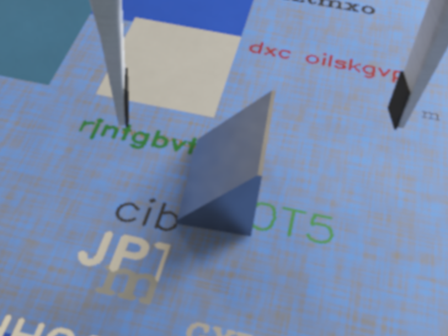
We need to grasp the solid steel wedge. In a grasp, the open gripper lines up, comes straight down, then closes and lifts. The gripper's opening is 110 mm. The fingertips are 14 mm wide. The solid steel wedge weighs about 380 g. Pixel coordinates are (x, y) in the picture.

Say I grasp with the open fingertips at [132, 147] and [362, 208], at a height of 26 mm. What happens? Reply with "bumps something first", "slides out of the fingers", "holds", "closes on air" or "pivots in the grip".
pivots in the grip
